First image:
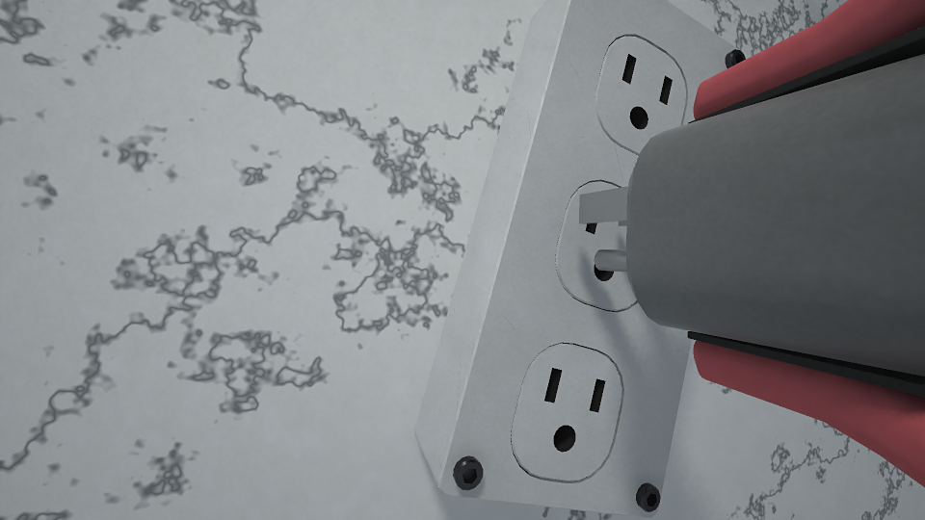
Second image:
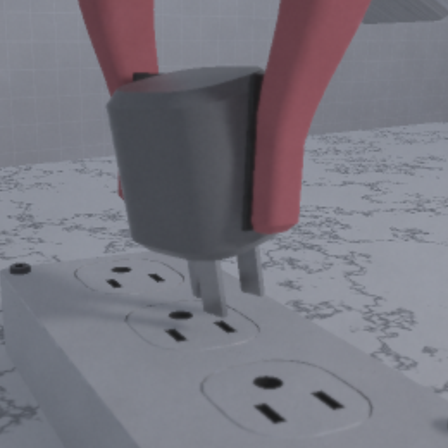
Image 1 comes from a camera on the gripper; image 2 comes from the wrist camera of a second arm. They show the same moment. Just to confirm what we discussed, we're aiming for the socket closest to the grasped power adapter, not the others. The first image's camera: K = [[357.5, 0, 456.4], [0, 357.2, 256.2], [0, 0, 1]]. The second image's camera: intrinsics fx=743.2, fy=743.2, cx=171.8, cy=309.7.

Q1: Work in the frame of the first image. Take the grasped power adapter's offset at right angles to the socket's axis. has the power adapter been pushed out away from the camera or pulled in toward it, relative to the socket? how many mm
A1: pulled in toward the camera, 7 mm
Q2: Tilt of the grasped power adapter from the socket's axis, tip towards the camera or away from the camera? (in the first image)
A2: towards
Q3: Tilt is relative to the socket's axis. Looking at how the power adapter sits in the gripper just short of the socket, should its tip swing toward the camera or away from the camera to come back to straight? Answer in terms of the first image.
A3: Its tip should swing 9.5° away from the camera.
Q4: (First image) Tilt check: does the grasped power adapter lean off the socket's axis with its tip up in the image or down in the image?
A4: up
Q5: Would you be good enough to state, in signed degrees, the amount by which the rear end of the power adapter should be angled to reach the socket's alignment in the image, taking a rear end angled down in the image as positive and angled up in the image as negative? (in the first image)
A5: -3.9°
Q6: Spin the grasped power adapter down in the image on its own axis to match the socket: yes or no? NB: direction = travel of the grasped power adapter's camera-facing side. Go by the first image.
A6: no
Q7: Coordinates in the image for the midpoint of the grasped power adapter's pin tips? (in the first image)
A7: [600, 233]
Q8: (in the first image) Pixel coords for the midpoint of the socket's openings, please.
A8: [609, 246]
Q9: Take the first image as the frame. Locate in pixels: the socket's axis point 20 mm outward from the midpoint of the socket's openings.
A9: [683, 239]
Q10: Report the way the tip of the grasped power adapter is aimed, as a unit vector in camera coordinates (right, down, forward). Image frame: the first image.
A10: [-0.47, -0.02, 0.88]
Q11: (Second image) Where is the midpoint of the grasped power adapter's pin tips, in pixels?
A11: [219, 299]
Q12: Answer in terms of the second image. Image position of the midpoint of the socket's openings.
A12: [191, 323]
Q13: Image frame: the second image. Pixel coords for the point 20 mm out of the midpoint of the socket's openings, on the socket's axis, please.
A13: [192, 241]
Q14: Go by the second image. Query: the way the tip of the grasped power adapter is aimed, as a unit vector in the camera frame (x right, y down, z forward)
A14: [0.16, 0.90, 0.42]
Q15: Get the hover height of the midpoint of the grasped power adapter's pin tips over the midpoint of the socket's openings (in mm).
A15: 5
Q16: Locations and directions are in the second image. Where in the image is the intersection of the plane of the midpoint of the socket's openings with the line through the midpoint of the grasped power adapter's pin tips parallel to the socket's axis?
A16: [218, 319]
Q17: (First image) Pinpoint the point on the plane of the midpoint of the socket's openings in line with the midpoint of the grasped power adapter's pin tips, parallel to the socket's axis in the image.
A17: [585, 235]
